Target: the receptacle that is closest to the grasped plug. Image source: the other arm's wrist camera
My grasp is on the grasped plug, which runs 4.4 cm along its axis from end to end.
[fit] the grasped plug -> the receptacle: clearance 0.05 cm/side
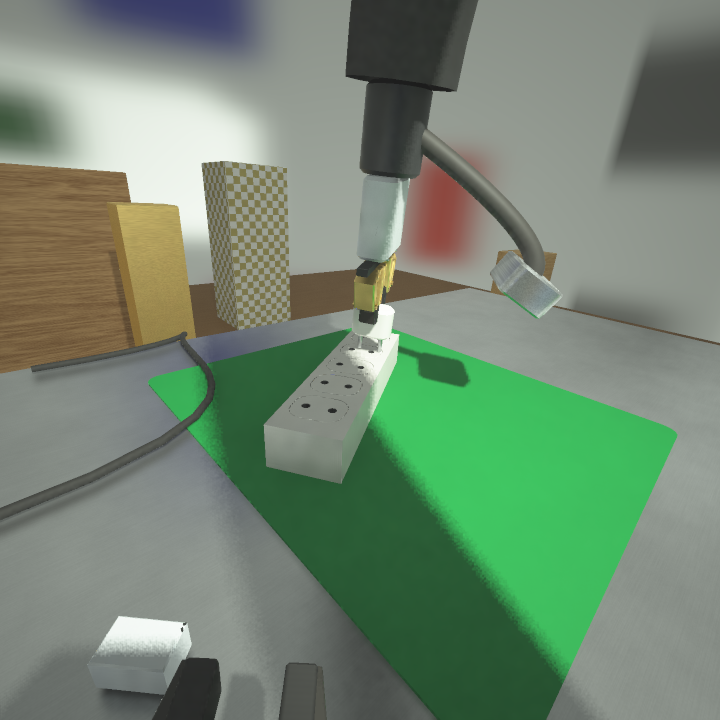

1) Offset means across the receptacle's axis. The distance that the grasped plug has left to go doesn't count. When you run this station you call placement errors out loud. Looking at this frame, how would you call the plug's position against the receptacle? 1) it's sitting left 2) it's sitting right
2
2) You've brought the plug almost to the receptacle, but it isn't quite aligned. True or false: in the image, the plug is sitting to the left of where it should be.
False
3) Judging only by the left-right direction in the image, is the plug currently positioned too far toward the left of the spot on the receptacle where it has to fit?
No
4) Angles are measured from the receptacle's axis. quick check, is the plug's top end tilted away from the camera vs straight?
no
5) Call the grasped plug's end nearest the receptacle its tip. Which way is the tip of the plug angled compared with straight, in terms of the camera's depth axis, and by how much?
Away from the camera, 7°
